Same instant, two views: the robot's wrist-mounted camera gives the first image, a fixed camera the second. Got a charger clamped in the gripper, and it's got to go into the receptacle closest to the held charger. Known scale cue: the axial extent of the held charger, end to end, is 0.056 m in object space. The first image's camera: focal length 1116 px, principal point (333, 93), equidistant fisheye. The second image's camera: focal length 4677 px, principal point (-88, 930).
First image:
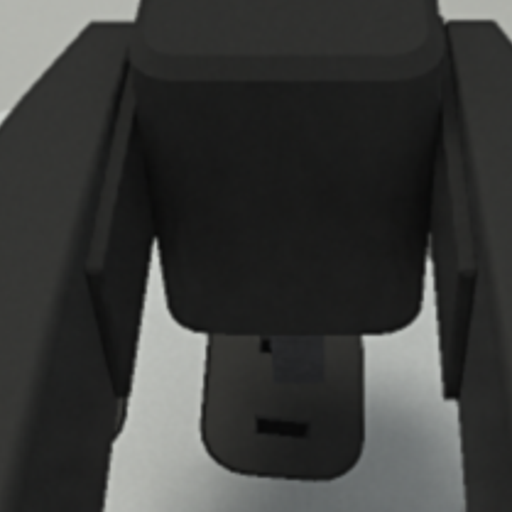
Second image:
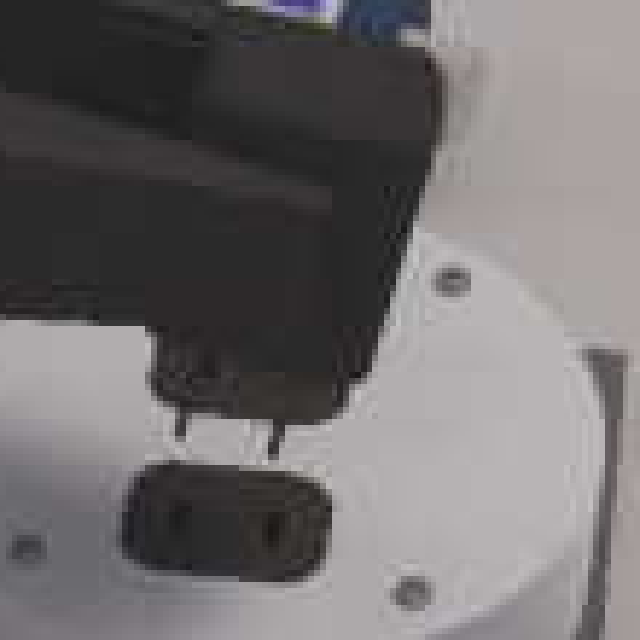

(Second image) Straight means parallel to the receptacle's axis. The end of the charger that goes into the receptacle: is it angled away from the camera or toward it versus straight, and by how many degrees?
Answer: Toward the camera, 9°
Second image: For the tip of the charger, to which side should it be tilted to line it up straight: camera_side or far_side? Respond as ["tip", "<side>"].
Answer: ["tip", "far_side"]
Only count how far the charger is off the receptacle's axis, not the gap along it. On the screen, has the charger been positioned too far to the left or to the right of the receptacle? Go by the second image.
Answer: It has been positioned too far to the left.
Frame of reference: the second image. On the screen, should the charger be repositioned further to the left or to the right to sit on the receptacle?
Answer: It should be repositioned further to the right.
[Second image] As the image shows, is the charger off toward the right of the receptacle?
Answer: No
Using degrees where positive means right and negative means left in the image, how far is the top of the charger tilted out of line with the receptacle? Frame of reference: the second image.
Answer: 10°
